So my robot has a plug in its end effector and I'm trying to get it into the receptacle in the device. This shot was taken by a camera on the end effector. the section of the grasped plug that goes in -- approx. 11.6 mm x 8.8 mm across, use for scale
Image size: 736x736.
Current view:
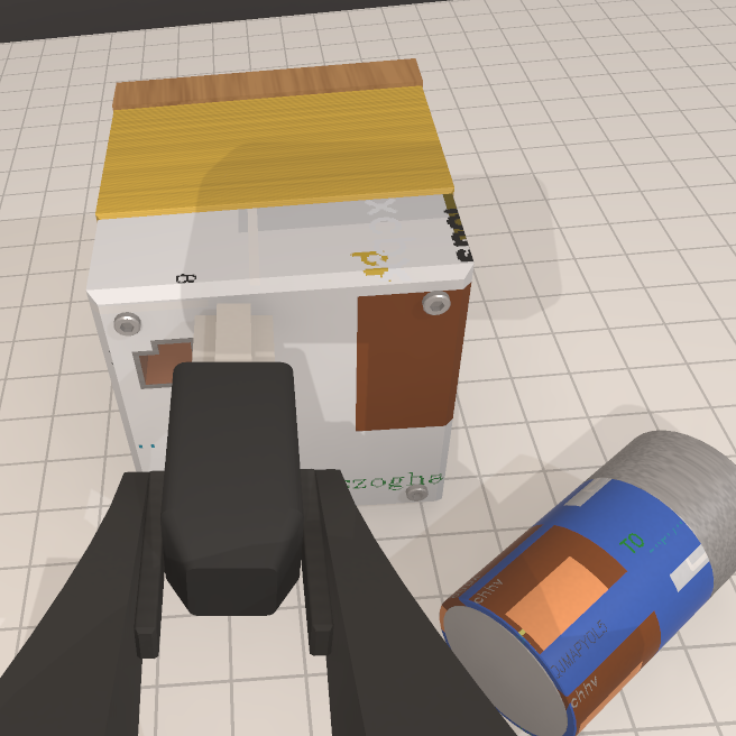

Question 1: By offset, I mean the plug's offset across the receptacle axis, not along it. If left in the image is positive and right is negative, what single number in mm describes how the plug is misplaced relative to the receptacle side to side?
-9 mm
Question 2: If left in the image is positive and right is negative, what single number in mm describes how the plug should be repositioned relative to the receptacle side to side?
+9 mm
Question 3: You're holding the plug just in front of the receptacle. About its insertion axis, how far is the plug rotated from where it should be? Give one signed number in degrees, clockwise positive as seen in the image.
+5°
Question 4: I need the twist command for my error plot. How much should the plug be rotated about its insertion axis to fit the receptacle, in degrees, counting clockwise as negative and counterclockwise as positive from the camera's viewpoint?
5°
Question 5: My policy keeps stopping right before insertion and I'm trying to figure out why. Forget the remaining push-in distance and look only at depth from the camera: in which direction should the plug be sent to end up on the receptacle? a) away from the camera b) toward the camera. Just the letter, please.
a
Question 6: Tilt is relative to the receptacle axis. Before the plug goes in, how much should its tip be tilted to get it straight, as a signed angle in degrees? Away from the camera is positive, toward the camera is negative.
-5°
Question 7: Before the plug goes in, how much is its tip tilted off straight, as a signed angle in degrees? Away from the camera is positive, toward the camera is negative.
+5°
